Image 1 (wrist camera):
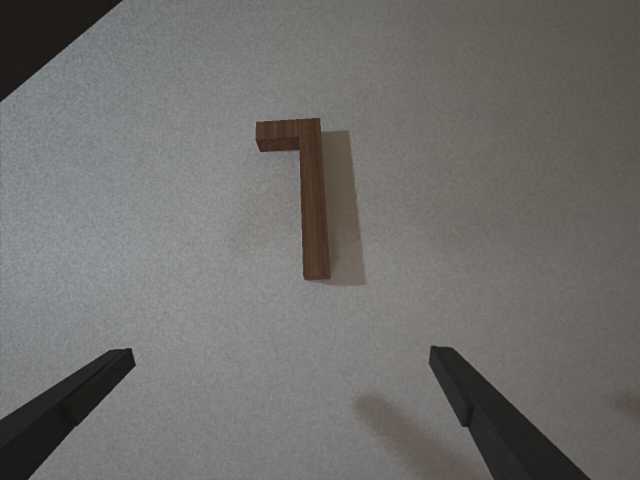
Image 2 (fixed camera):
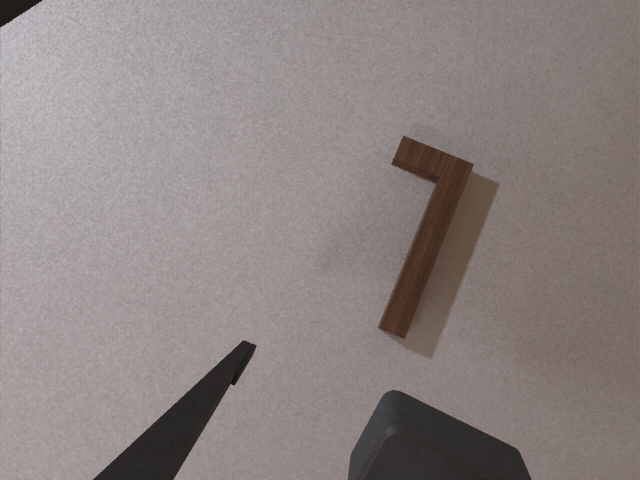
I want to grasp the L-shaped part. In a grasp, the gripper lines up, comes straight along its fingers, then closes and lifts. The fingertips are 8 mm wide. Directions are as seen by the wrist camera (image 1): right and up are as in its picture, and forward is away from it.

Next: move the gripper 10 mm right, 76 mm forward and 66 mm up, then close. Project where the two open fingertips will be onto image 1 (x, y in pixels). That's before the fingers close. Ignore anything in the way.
(232, 205) and (394, 201)

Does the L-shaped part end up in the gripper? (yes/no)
yes

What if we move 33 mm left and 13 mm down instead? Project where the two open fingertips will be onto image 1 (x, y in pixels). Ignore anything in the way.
(46, 392) and (337, 391)

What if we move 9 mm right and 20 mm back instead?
(116, 387) and (493, 386)

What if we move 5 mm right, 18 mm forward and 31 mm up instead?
(175, 267) and (422, 263)

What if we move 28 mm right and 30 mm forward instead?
(237, 327) and (461, 325)

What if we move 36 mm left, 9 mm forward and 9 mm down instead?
(60, 367) and (326, 365)

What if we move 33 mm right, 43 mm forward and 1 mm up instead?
(255, 317) and (457, 315)

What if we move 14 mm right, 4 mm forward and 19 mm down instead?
(178, 399) and (460, 398)
